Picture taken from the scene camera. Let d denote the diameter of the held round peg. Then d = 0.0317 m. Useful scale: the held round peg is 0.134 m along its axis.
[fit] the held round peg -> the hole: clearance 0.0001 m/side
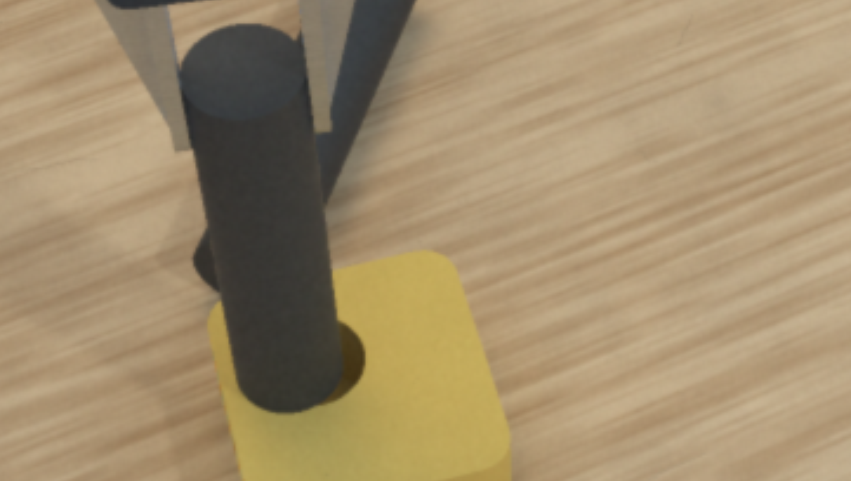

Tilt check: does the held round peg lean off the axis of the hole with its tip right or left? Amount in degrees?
0 degrees
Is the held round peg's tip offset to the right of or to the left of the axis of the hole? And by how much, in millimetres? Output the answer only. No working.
7 mm left
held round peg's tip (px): [289, 367]
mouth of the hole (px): [311, 360]
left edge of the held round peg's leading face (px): [235, 376]
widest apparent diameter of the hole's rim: 109 px
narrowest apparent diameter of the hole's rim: 90 px
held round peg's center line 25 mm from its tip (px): [281, 319]
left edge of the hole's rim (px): [257, 369]
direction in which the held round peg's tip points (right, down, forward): [0.02, 0.64, 0.77]
